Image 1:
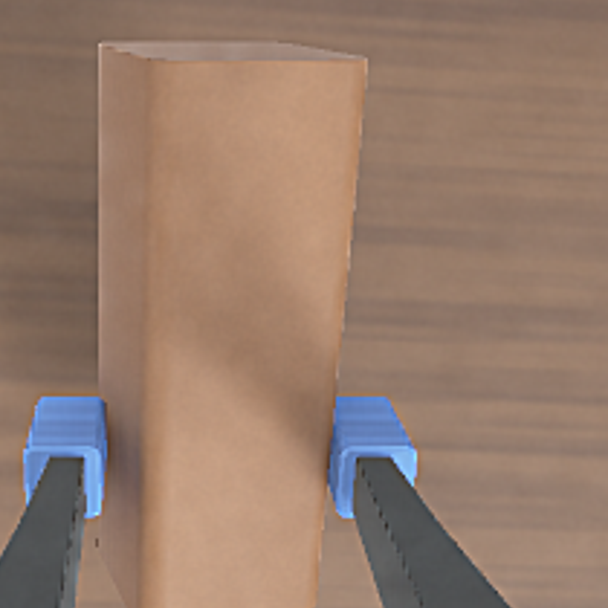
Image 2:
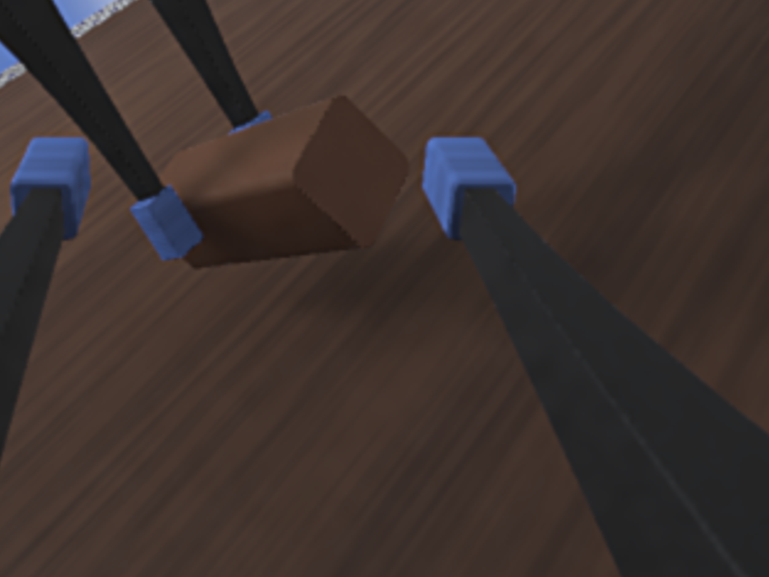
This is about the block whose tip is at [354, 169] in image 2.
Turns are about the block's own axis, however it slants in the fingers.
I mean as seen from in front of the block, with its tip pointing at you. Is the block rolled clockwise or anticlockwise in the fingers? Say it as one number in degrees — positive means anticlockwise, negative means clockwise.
17.6
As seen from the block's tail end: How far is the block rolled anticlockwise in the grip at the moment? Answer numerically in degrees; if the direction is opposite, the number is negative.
-17.6
